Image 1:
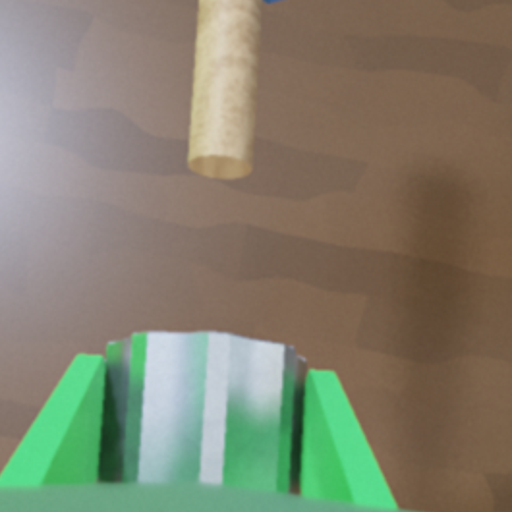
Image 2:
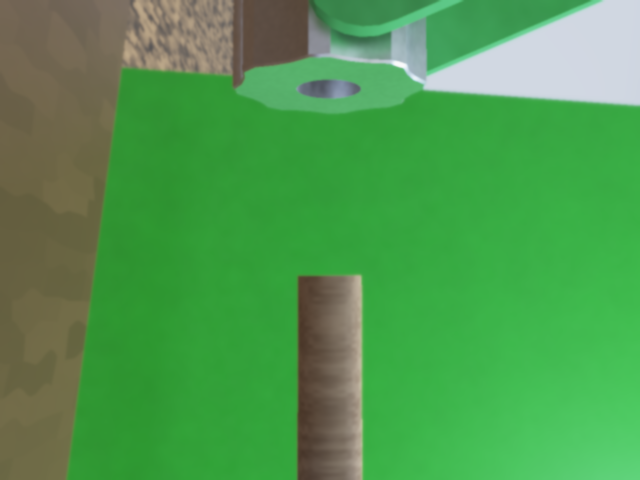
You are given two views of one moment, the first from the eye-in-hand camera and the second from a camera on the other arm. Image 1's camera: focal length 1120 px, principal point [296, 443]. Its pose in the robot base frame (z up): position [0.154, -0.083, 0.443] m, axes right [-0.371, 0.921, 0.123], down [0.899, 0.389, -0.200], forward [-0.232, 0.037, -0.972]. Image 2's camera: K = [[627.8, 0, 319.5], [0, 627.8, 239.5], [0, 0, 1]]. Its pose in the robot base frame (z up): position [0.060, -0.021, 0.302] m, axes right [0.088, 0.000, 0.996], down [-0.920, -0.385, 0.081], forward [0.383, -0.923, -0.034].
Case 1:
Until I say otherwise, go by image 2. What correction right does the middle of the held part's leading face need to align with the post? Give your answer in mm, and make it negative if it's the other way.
0.0
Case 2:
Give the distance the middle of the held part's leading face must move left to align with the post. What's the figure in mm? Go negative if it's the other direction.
0.0
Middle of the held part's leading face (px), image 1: [207, 352]
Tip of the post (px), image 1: [220, 167]
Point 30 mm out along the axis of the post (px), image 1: [206, 383]
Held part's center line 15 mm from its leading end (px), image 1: [200, 464]
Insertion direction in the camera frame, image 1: [0.05, -0.99, 0.12]
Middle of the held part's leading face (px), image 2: [328, 89]
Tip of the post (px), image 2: [329, 275]
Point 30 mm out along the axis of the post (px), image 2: [329, 59]
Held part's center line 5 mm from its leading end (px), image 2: [328, 54]
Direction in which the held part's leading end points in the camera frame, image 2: [0.00, 1.00, -0.05]
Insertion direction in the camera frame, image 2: [0.00, 1.00, -0.06]
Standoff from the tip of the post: 25.8 mm
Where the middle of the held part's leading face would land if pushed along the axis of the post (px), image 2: [329, 275]
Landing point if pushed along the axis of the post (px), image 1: [219, 167]
